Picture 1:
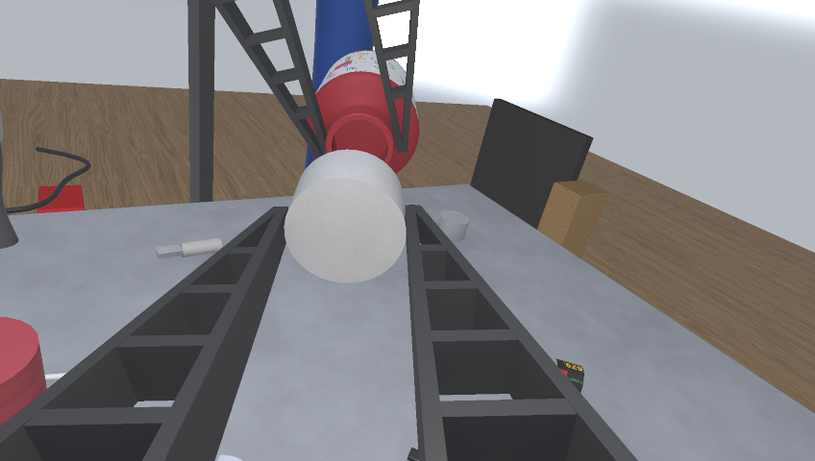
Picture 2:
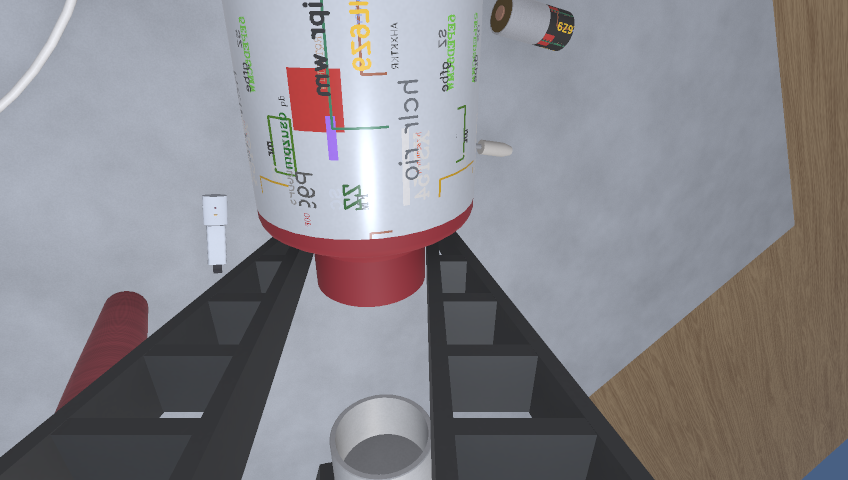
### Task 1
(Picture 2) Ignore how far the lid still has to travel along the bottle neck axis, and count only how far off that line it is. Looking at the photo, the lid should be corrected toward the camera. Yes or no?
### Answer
No
